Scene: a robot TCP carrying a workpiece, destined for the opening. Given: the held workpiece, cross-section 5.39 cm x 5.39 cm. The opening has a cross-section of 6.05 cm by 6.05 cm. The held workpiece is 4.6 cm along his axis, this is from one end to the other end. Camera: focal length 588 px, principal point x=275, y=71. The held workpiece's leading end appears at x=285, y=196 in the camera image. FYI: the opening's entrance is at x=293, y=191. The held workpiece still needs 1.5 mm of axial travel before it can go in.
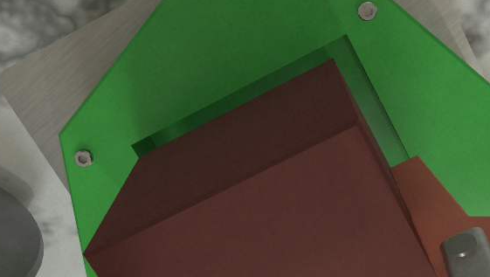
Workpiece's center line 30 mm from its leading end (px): x=287, y=263
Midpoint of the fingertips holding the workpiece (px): x=284, y=242
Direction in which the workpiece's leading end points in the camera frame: [0.00, -0.25, 0.97]
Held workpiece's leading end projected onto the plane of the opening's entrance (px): x=285, y=194
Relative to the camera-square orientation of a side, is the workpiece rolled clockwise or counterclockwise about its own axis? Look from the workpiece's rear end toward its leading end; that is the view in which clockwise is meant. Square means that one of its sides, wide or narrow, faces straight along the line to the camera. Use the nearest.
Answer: Counterclockwise
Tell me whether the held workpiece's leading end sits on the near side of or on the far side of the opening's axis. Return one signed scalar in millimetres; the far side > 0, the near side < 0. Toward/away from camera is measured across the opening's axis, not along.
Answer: 0.7
